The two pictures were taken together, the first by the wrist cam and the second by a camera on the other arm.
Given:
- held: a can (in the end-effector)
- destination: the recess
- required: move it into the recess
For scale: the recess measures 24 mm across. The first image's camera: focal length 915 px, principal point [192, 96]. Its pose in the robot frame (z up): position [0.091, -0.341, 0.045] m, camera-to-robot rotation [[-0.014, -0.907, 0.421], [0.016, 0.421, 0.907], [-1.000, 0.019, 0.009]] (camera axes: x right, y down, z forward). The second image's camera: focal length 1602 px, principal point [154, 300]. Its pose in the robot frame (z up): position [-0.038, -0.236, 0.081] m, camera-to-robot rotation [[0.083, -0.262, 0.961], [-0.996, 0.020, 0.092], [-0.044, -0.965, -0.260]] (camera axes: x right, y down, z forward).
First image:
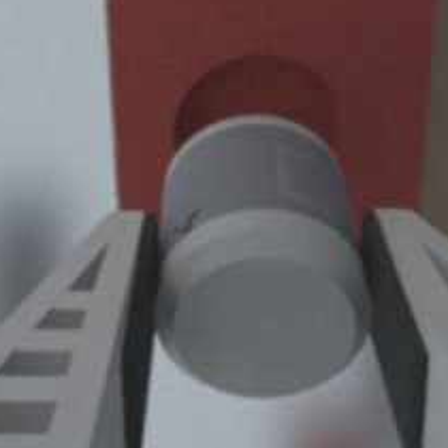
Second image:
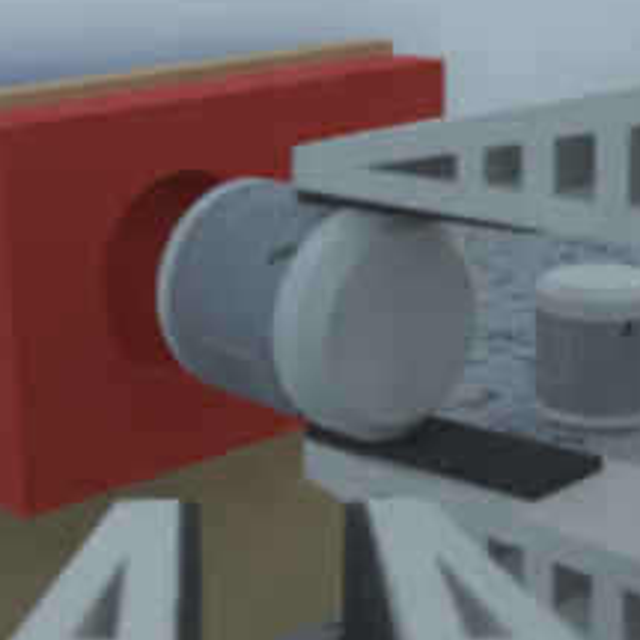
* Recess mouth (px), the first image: [259, 135]
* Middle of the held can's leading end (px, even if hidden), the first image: [253, 185]
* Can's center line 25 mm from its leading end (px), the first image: [262, 316]
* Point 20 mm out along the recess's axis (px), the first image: [270, 204]
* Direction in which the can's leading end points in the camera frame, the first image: [0.02, -0.46, 0.89]
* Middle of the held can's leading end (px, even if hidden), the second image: [235, 280]
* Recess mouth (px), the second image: [185, 273]
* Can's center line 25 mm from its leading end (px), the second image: [387, 323]
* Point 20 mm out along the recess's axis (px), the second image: [306, 304]
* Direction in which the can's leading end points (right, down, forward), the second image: [-0.54, -0.17, 0.82]
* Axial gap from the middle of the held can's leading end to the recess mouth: 11.0 mm
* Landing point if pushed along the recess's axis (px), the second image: [171, 264]
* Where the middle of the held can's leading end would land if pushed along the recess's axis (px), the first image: [248, 149]
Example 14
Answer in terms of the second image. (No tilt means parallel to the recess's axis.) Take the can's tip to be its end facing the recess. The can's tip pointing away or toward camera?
away
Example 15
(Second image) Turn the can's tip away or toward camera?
toward
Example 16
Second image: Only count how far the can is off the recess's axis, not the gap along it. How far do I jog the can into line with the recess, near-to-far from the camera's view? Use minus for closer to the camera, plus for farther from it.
+2.5 mm
